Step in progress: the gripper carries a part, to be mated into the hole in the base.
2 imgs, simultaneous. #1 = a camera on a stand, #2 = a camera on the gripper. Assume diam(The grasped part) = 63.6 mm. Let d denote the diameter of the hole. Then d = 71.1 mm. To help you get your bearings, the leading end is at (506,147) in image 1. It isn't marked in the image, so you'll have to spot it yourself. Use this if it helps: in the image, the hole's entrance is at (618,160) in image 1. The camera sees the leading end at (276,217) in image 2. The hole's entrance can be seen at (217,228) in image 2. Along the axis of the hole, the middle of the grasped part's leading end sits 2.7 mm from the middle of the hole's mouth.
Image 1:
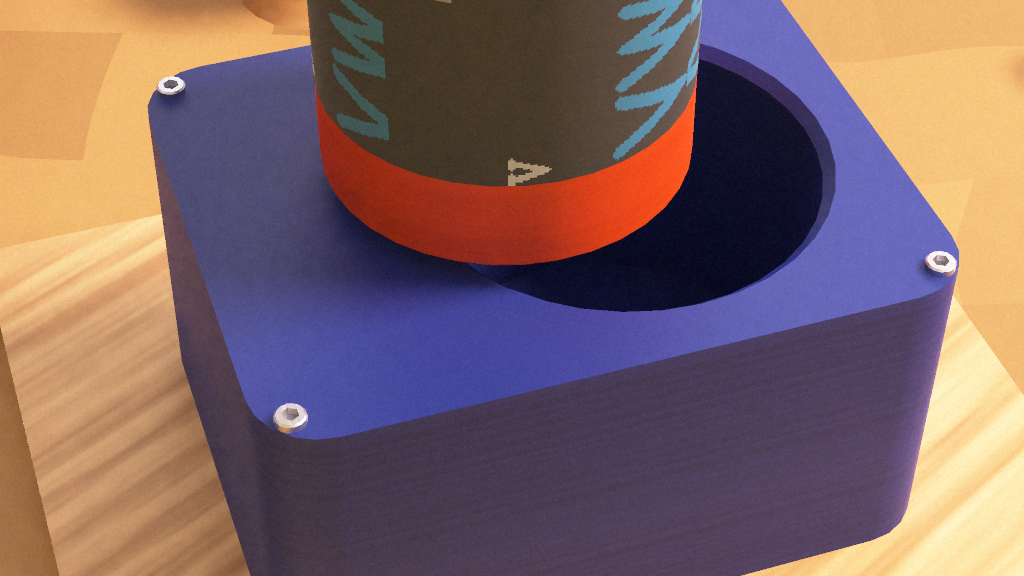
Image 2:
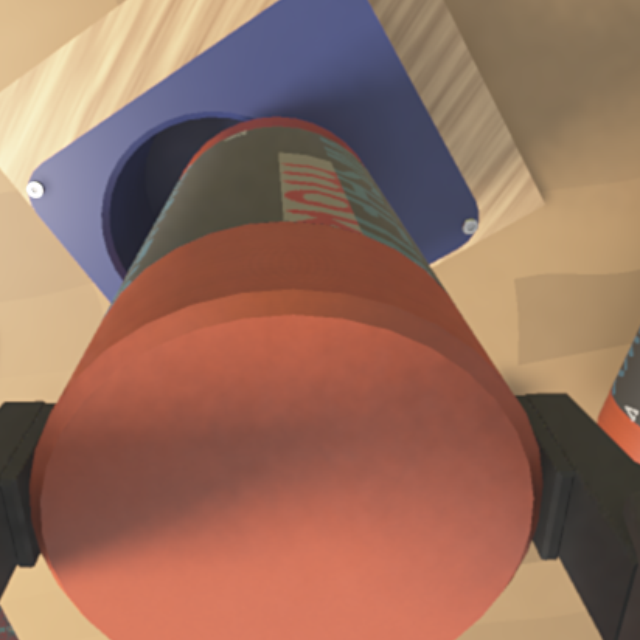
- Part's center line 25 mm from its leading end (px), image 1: (505,30)
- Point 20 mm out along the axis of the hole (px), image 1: (623,68)
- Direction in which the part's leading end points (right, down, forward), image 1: [0.01, 0.73, 0.69]
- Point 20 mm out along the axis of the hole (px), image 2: (211,251)
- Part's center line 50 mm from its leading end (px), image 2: (278,282)
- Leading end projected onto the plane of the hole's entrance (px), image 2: (276,214)
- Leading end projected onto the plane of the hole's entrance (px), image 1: (506,160)
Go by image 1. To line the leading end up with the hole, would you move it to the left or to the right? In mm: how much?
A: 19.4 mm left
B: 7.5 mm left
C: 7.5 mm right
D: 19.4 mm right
D
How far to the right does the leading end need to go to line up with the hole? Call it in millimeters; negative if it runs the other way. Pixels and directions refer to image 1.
+19.4
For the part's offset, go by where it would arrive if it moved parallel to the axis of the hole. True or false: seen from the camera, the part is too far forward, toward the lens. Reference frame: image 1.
True
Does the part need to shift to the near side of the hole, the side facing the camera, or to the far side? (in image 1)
far
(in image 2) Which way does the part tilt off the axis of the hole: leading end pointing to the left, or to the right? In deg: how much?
Left, 1 deg
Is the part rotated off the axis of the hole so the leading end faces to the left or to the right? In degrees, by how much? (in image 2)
Left, 1 deg
